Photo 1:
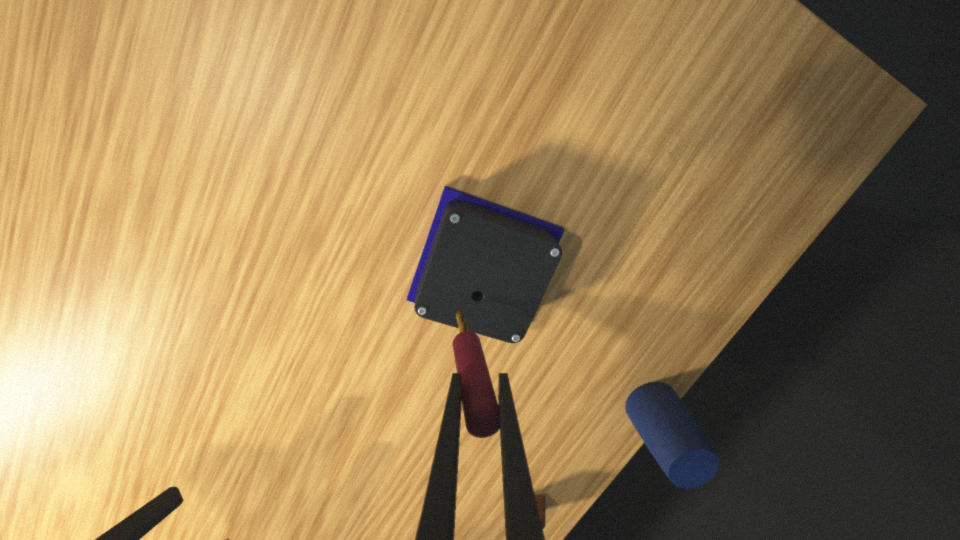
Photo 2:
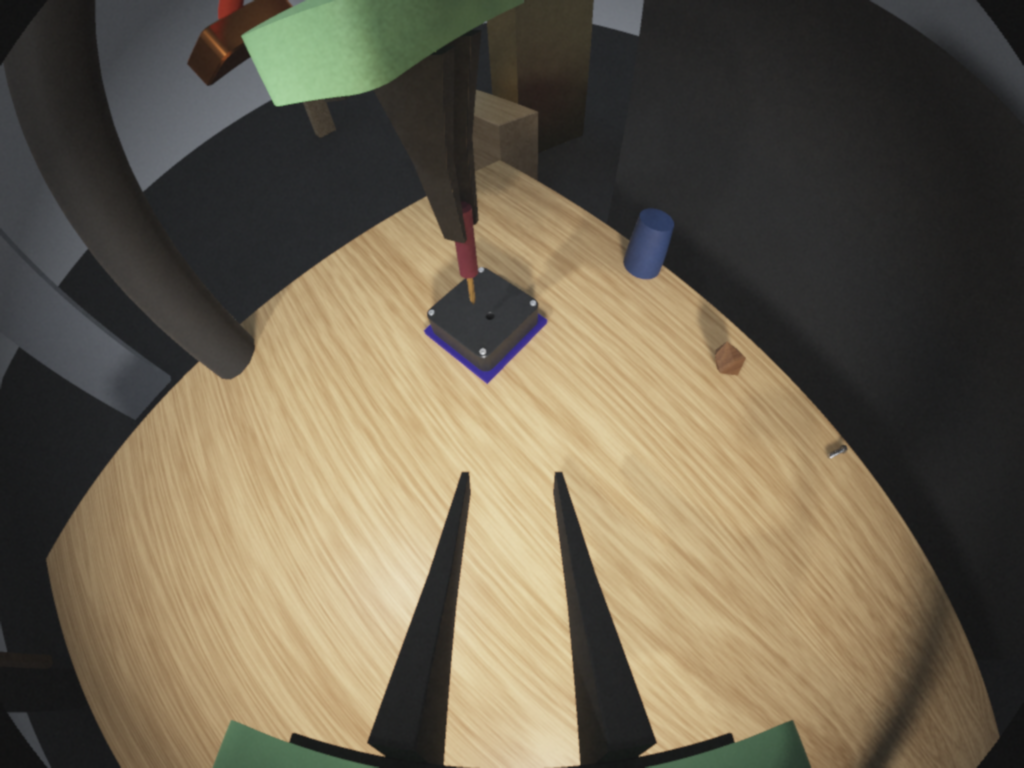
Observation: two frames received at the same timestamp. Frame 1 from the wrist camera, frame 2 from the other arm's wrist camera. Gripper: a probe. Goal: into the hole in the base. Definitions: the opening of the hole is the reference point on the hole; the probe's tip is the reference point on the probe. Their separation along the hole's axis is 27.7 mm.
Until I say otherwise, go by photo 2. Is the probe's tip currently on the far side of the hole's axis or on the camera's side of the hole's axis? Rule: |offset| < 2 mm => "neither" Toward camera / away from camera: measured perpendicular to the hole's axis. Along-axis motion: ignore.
Camera's side
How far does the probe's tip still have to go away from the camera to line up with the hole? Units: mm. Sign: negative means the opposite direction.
6.9
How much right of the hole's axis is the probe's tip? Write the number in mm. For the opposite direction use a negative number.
-11.3
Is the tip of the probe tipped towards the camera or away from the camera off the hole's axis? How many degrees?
4° towards
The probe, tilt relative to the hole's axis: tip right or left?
Left
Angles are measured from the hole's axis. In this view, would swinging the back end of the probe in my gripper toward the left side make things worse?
No
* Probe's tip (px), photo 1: (458, 309)
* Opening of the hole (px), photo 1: (477, 296)
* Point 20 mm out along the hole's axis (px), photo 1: (480, 312)
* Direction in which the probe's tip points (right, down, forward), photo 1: [-0.15, -0.37, 0.92]
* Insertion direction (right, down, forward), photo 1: [-0.07, -0.38, 0.92]
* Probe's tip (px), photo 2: (473, 304)
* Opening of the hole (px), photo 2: (490, 316)
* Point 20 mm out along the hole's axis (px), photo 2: (487, 301)
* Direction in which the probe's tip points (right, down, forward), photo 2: [0.01, 0.49, 0.87]
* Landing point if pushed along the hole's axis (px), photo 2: (477, 325)
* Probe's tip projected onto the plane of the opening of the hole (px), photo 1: (457, 287)
